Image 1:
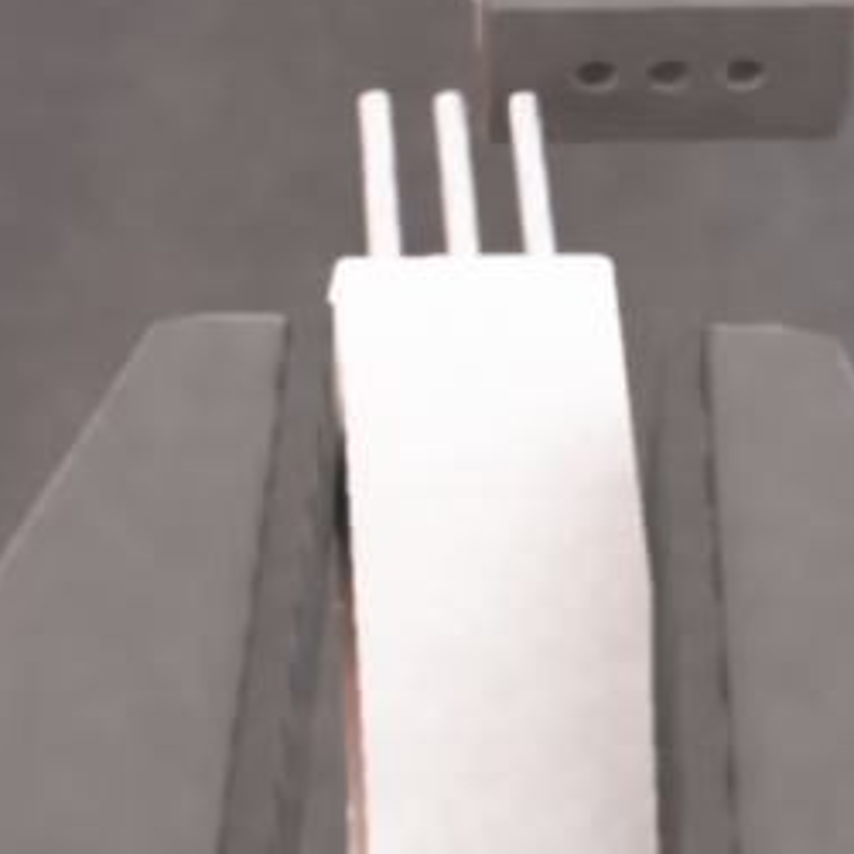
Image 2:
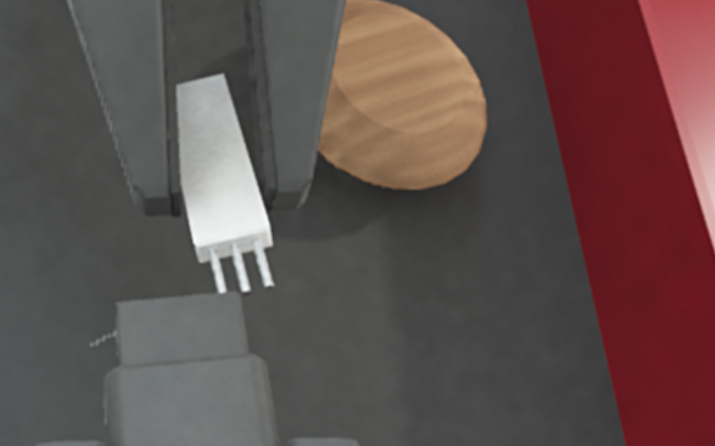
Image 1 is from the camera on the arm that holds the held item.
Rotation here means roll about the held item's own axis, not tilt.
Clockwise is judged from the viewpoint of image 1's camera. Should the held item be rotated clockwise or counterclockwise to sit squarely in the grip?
counterclockwise
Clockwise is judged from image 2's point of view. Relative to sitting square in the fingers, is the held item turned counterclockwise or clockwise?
counterclockwise
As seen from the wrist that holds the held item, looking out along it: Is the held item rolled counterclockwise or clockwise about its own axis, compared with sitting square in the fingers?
clockwise
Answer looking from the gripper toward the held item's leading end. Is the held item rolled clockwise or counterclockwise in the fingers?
clockwise
